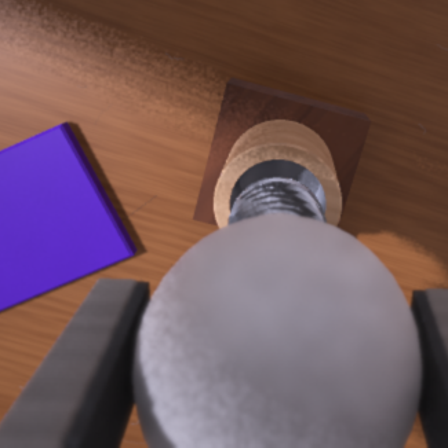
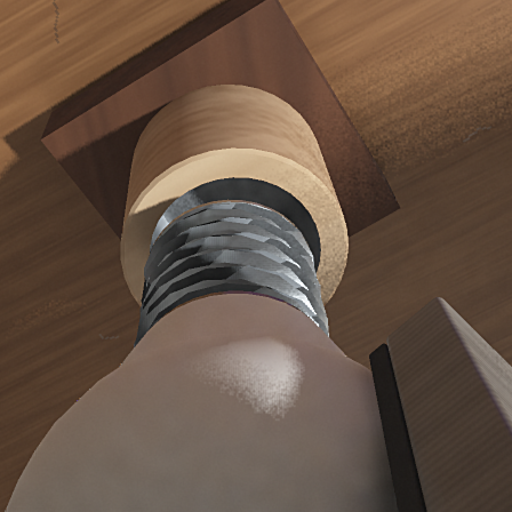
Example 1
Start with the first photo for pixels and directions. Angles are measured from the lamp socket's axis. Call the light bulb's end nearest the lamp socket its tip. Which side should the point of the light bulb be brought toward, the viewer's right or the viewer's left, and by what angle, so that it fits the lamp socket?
The viewer's right, 2°

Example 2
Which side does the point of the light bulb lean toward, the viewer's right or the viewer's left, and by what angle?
The viewer's left, 2°

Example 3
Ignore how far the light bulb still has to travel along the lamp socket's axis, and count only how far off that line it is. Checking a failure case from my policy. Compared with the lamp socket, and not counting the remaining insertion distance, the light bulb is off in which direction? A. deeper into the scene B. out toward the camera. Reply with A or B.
A
